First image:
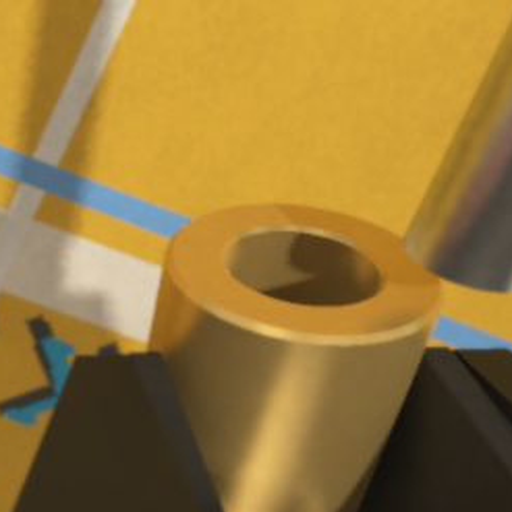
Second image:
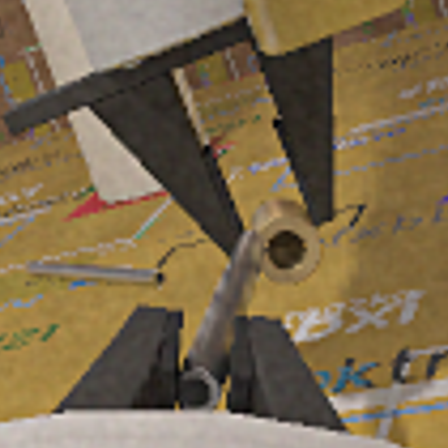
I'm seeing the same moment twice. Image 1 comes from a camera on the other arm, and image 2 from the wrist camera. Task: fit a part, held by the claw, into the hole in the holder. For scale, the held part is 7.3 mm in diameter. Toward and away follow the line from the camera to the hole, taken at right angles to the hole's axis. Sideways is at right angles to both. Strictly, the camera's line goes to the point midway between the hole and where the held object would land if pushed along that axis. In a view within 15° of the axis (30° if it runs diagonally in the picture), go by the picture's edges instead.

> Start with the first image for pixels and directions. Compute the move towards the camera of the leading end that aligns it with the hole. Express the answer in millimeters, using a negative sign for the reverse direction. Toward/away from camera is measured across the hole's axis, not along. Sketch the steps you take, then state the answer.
Leading end at (467, 257), hole at (302, 263)
Gap along the axis ≈ 3.2 mm
Pushed straight in, it lands at (447, 304)
Its miss has a component of 7.5 px nearer to the camera
Scale that way ≈ 8.1 px/mm
Offset = 7.5 / 8.1 = 0.9 mm
Answer: -0.9

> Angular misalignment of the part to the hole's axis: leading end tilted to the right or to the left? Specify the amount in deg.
6° left
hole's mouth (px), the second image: (286, 250)
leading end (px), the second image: (252, 245)
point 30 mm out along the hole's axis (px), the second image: (294, 278)
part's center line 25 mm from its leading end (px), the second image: (243, 268)
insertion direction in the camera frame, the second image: [0.03, -0.12, 0.99]
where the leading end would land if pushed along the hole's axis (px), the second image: (252, 242)
